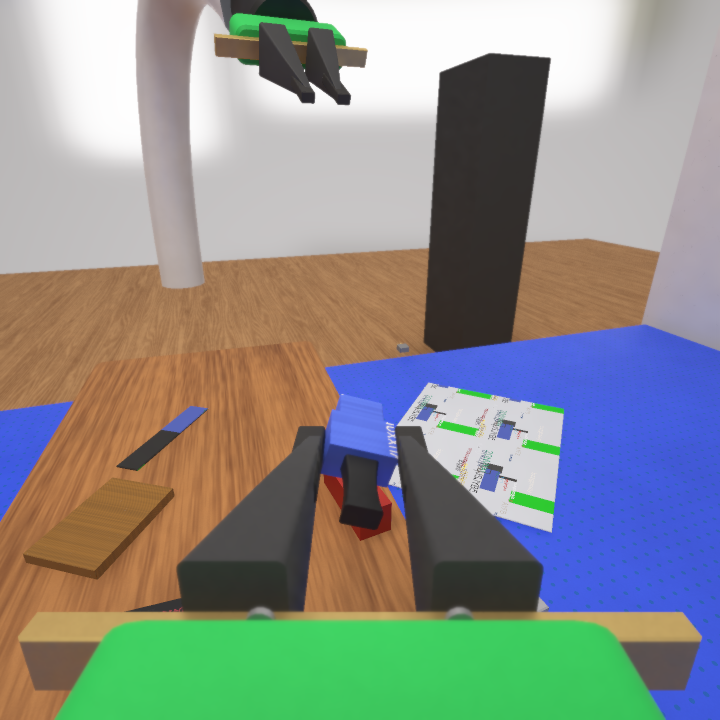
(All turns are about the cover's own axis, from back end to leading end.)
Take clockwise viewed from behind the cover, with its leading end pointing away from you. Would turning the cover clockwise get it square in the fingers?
no

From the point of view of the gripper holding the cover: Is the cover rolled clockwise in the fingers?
yes
